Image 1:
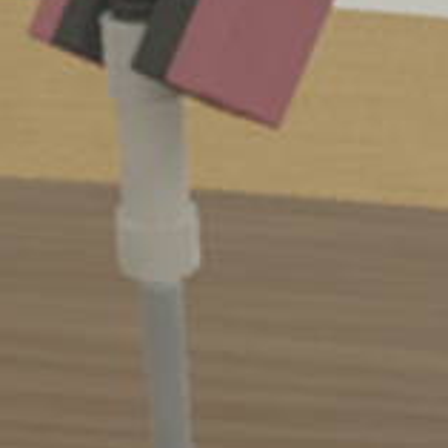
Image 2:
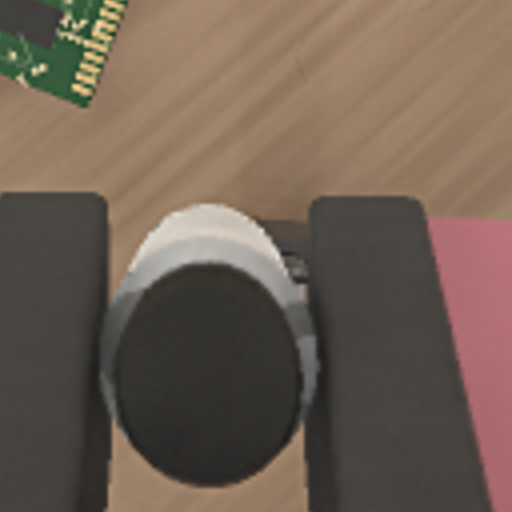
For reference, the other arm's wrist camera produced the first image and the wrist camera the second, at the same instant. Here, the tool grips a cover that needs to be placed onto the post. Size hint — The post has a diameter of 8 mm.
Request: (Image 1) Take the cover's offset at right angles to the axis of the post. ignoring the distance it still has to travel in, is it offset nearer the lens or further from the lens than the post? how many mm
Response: nearer the lens, 16 mm
